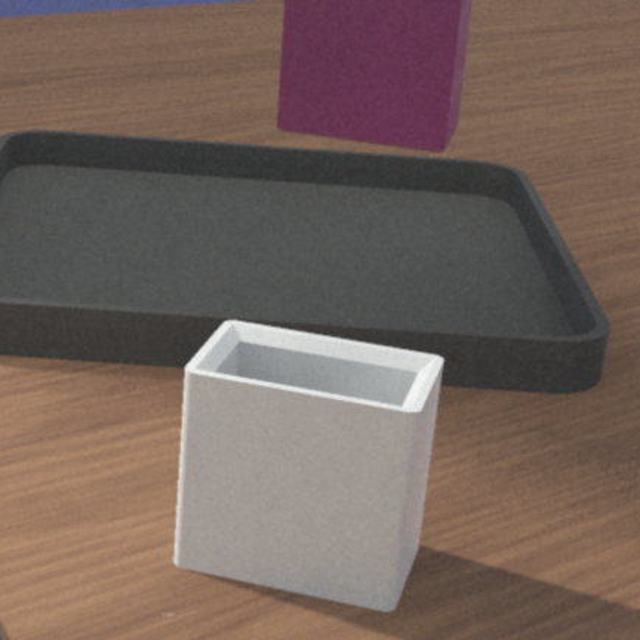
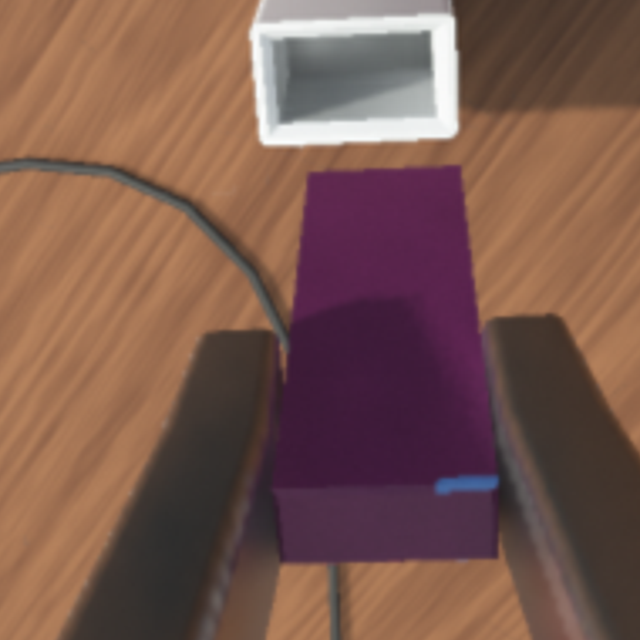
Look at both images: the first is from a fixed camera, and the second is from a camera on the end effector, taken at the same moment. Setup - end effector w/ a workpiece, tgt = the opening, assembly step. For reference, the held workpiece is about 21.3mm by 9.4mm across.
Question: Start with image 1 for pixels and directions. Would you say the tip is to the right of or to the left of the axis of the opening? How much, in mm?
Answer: 3.5 mm right
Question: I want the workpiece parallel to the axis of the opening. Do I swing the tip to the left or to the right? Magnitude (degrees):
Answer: 1° left
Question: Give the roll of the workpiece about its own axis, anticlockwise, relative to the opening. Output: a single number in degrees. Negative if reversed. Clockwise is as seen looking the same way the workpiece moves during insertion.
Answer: 0
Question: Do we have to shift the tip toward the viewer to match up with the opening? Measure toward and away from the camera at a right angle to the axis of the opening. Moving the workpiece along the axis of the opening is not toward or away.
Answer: no
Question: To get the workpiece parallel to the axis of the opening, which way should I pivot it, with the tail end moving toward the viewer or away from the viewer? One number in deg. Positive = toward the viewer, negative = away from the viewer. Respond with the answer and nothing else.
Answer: -4
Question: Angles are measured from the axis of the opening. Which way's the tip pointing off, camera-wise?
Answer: Away from the camera.
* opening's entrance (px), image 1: (317, 363)
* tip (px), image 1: (367, 132)
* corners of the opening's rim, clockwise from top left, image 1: (240, 329), (420, 360), (400, 401), (210, 366)
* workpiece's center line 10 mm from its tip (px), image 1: (374, 54)
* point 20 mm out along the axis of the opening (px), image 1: (330, 227)
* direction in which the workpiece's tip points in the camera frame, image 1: [-0.05, 0.88, 0.47]
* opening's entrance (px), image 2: (355, 81)
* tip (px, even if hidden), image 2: (385, 196)
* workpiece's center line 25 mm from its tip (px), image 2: (385, 287)
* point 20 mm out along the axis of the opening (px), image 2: (352, 123)
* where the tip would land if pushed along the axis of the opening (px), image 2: (385, 113)
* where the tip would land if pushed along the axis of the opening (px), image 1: (340, 384)
